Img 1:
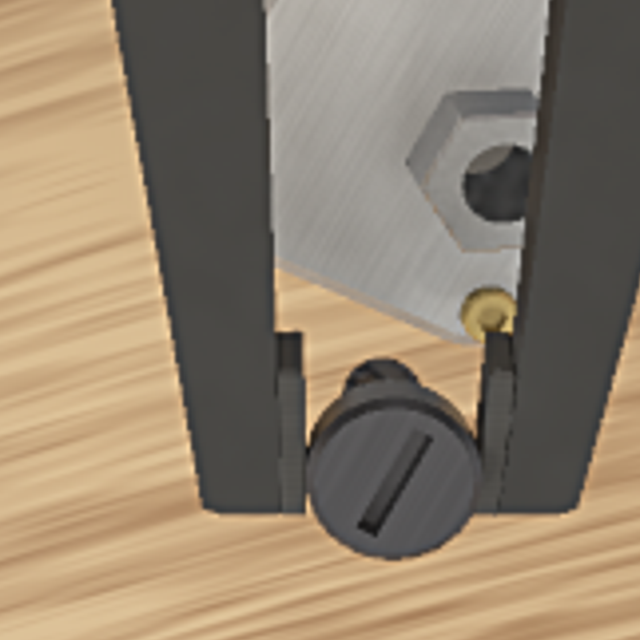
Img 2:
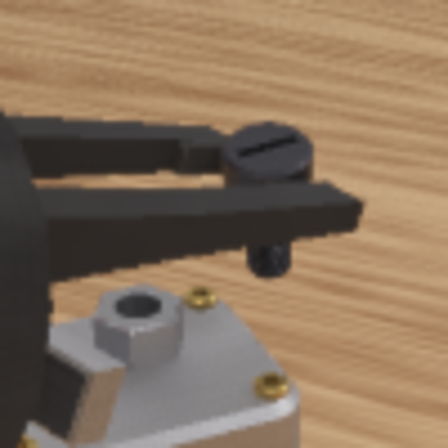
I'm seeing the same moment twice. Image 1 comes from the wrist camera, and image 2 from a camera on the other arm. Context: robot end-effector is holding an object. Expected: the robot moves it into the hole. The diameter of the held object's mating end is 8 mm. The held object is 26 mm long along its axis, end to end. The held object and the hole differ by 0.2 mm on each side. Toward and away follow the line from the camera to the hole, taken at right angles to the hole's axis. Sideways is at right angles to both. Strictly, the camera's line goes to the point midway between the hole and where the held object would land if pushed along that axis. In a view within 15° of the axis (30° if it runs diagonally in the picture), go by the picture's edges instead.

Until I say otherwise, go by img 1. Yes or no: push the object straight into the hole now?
No. Tilt the object's back end 2.1 degrees right and 11.9 degrees to the far side, pivoting on its tip. Move the object 0.0196 m right and 0.0143 m to the near side. Then guide it straight in.
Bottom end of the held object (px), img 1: (381,393)
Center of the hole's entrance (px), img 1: (505,184)
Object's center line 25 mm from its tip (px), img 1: (393,478)
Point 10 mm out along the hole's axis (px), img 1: (529,222)
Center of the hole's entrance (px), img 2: (137,306)
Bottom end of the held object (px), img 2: (269,265)
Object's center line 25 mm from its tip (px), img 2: (267,152)
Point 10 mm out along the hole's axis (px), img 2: (135,254)
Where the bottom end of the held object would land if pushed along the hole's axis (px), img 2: (269,278)
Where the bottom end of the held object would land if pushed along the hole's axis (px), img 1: (377,381)
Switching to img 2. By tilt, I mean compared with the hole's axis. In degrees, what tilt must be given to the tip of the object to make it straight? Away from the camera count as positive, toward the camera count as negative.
-12.0°
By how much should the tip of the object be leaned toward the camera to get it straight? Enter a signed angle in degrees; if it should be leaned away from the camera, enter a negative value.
12.0°
